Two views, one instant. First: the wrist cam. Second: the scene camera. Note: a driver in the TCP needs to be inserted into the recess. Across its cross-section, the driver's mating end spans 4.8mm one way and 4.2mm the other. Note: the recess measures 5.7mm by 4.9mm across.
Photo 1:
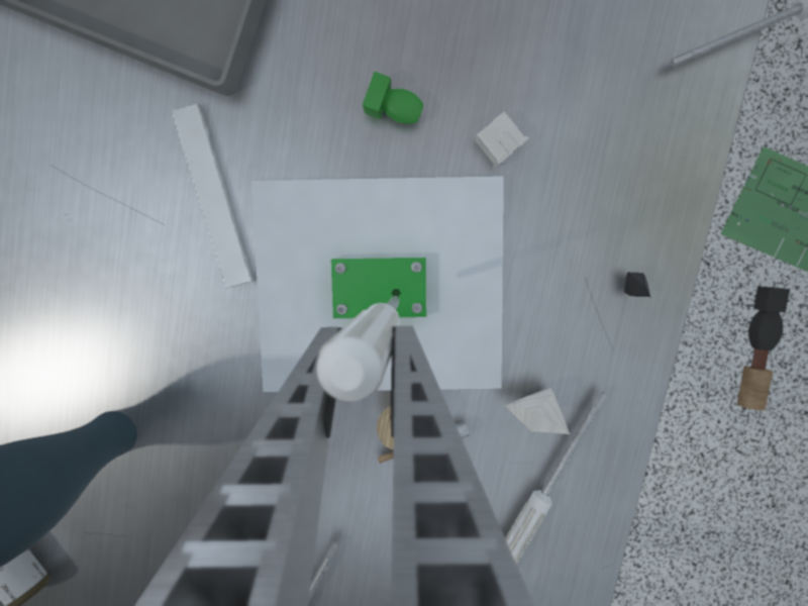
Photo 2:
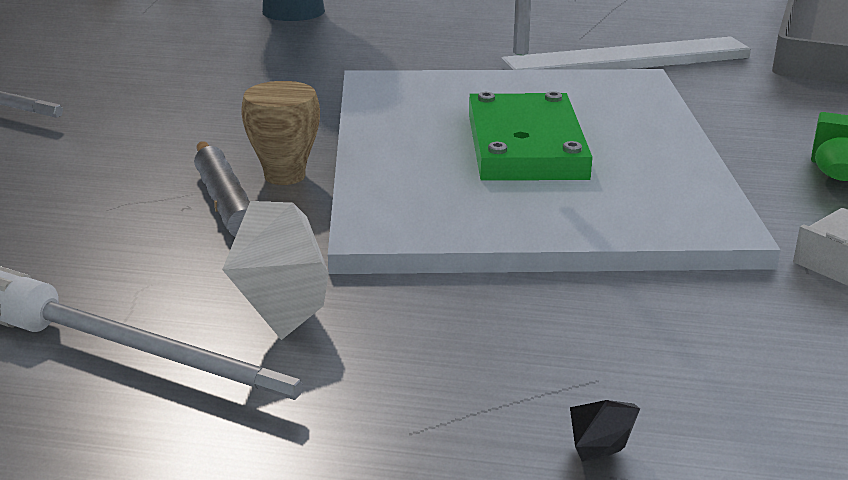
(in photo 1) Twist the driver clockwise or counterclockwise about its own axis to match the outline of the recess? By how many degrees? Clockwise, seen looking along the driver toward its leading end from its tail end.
Unclear from this view: somewhere between 41° clockwise and 13° clockwise. I'd look again from closer, or from another side.
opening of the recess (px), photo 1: (396, 293)
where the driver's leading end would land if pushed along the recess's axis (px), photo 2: (516, 135)
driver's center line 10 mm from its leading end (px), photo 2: (522, 21)

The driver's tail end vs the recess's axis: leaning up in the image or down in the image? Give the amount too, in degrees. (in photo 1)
0°
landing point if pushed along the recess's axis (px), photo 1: (396, 295)
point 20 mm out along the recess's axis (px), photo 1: (395, 296)
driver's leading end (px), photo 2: (520, 53)
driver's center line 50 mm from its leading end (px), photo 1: (387, 312)
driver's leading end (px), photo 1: (395, 300)
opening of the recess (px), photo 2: (521, 135)
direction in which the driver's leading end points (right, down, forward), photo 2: [-0.01, 0.90, 0.45]
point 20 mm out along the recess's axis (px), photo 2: (524, 76)

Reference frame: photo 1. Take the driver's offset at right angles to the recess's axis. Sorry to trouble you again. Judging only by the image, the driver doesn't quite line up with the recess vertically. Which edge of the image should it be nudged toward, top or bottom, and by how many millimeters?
Top, 2 mm

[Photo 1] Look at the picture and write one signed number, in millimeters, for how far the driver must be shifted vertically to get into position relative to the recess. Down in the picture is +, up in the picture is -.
-2 mm

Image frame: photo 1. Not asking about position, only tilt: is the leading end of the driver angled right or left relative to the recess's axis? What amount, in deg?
right, 3°

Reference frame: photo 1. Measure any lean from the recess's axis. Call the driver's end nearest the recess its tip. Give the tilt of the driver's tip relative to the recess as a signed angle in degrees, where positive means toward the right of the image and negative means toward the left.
+3°

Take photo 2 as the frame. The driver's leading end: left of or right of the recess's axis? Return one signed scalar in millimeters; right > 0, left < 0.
-2
